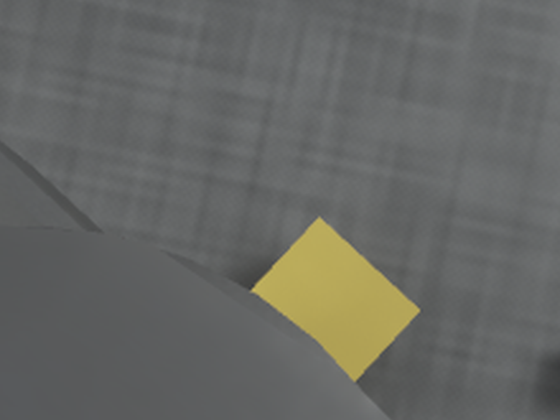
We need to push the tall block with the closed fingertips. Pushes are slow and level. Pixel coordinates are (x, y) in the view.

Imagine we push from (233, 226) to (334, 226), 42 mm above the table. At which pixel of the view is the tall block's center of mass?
(317, 319)

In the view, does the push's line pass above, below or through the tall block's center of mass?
Above it

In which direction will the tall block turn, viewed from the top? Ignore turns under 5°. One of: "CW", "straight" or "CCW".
CW
